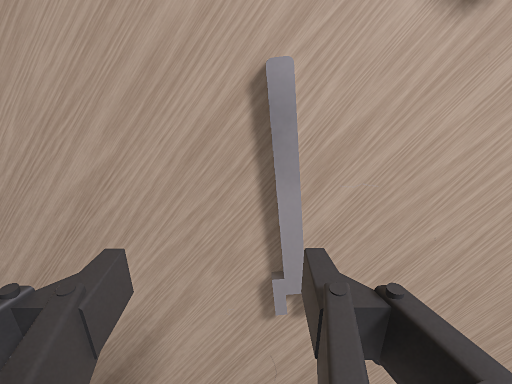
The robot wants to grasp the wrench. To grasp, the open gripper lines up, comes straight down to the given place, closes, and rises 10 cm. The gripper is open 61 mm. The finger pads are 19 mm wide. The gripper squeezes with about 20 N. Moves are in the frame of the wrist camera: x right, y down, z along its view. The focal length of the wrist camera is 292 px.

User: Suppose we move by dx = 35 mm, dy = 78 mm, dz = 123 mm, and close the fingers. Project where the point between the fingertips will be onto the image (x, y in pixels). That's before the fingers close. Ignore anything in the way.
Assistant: (282, 329)

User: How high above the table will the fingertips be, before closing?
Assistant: 6 mm

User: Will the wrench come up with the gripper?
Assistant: No
